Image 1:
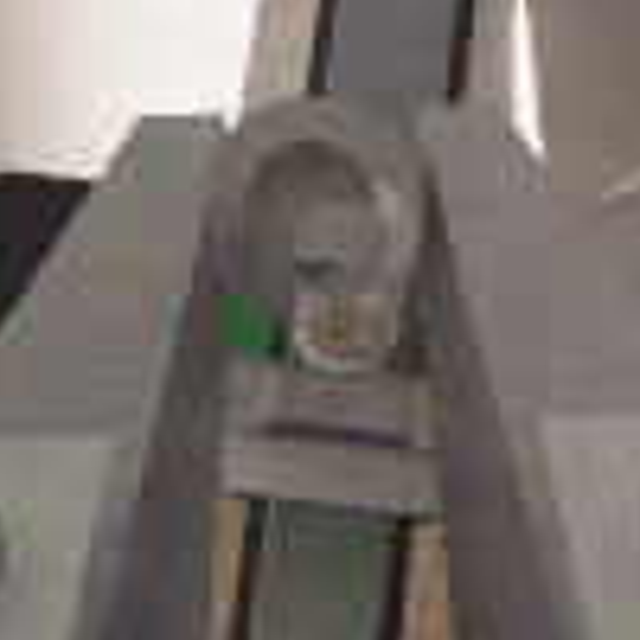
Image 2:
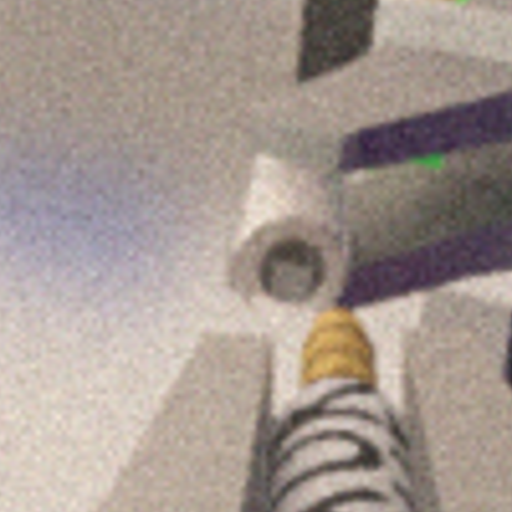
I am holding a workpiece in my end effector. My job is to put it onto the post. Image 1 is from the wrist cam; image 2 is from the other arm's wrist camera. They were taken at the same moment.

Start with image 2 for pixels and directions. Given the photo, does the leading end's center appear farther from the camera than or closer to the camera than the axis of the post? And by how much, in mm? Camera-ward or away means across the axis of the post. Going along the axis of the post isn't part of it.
Closer, 0.4 mm
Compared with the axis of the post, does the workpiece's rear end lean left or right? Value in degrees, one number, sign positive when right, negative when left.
0
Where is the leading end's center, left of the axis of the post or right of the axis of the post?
Left
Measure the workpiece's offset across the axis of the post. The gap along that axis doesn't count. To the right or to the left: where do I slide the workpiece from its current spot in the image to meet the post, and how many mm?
To the right, 5.1 mm
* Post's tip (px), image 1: [343, 319]
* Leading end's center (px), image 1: [340, 251]
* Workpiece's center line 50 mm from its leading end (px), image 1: [311, 209]
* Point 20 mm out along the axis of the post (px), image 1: [340, 316]
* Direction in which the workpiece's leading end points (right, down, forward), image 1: [-0.02, 0.26, 0.96]
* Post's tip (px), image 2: [337, 336]
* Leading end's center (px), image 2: [291, 271]
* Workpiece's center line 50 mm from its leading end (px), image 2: [299, 171]
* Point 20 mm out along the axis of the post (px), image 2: [336, 281]
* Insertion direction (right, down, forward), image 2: [0.05, 0.16, -0.99]
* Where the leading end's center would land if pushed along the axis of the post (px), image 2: [286, 331]
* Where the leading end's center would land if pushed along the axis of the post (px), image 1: [343, 262]
